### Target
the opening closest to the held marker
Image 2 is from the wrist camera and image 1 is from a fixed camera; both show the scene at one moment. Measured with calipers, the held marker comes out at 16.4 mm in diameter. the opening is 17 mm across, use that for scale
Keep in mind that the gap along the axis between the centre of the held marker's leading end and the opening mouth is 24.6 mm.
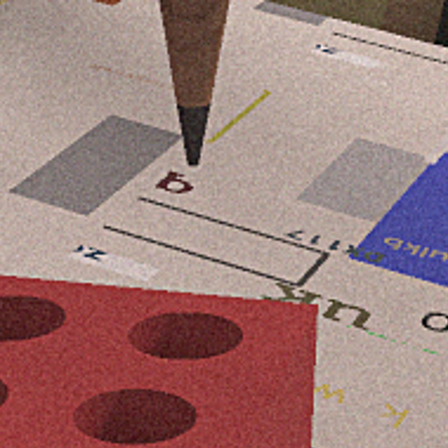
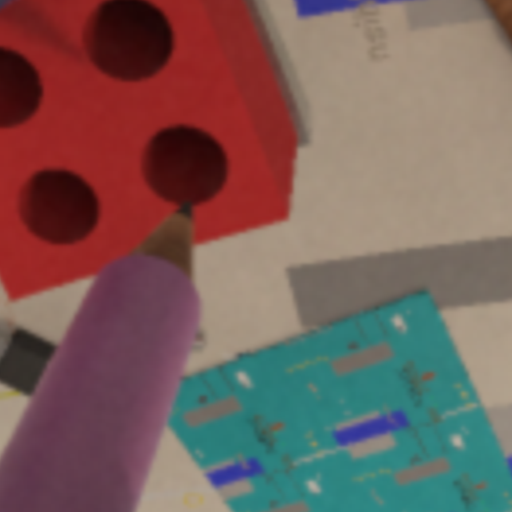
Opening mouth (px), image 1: x=185, y=335
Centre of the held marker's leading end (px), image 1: x=193, y=164
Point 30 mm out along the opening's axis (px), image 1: x=186, y=136
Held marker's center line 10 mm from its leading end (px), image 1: x=193, y=96
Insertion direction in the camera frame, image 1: [0.05, 0.84, 0.54]
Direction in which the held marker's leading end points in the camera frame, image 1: [0.05, 0.81, 0.58]
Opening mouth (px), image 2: x=184, y=166
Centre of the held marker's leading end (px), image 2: x=187, y=205
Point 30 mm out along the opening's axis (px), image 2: x=161, y=224
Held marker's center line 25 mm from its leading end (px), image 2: x=160, y=268
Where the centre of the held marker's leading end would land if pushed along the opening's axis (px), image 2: x=203, y=159
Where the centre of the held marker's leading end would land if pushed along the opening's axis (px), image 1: x=191, y=324
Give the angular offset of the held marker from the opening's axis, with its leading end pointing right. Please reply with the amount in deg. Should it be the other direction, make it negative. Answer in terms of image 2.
+2
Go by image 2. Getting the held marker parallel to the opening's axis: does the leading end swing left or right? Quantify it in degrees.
Left, 2°
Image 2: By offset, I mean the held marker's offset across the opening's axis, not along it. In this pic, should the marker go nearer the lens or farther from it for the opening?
Farther
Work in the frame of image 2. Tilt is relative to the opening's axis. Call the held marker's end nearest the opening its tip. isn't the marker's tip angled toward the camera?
yes
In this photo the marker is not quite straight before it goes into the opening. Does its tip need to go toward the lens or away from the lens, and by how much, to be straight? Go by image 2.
Away from the lens, 2°
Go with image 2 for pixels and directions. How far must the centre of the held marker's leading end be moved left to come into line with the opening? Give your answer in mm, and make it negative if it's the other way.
+3
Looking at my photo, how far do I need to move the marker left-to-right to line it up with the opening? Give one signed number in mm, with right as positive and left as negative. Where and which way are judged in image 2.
-3 mm
